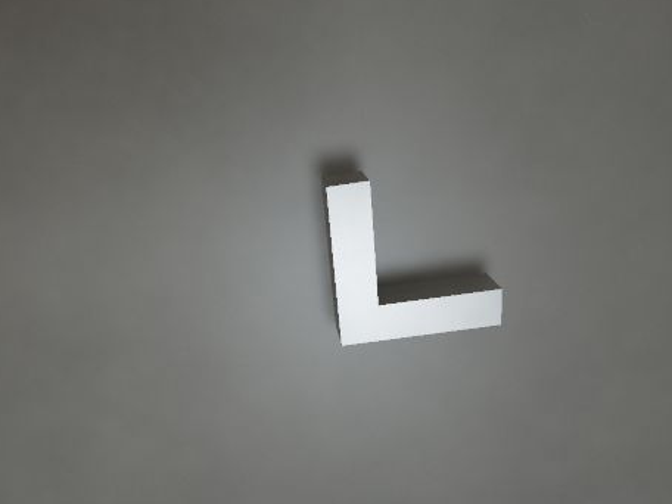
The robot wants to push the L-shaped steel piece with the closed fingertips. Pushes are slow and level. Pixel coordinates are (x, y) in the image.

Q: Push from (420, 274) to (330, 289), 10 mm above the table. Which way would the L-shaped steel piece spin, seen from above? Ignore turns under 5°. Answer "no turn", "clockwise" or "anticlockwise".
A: no turn
